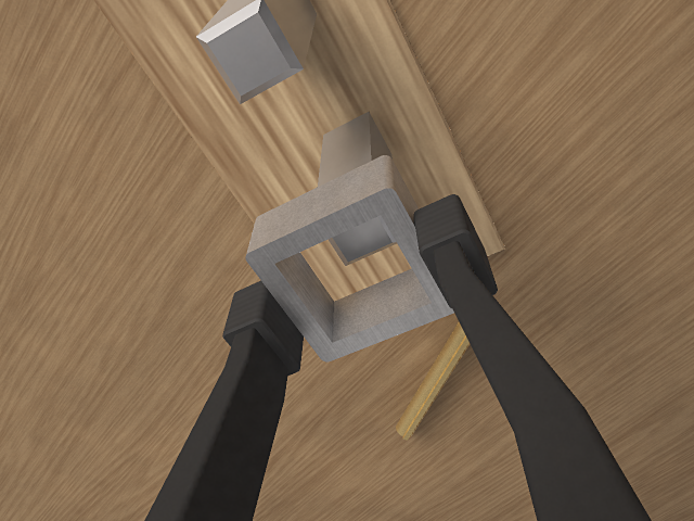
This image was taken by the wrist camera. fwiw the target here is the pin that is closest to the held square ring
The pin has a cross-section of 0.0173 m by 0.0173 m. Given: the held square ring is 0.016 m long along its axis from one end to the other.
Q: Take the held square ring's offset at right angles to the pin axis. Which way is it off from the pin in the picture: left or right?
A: Left

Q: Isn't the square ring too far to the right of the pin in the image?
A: No

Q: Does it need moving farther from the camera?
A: Yes.

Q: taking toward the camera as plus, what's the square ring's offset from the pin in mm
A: +3.0 mm

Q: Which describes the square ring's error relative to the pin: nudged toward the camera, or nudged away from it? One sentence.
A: It's nudged toward the camera.
